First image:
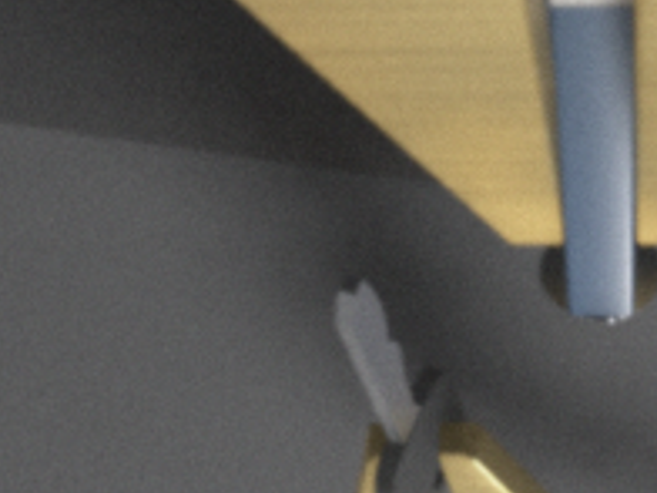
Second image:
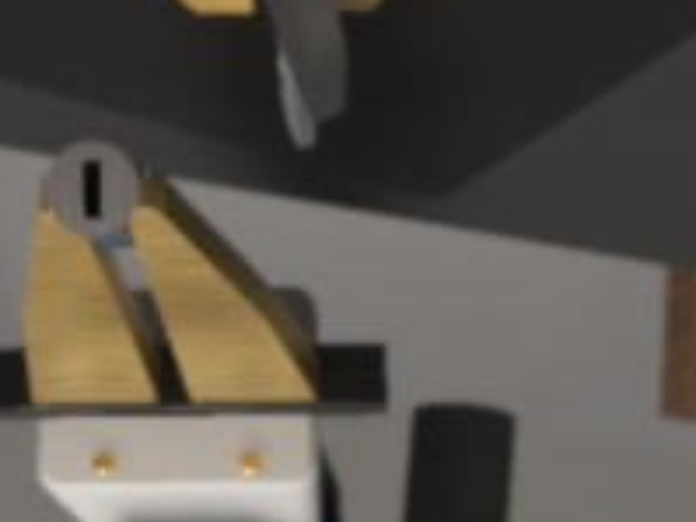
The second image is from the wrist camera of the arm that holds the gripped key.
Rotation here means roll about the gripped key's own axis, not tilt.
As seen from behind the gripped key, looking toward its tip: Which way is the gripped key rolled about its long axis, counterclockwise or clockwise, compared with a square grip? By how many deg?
20° counterclockwise

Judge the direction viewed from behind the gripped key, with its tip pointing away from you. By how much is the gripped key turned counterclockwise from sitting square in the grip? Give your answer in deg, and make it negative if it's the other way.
+20
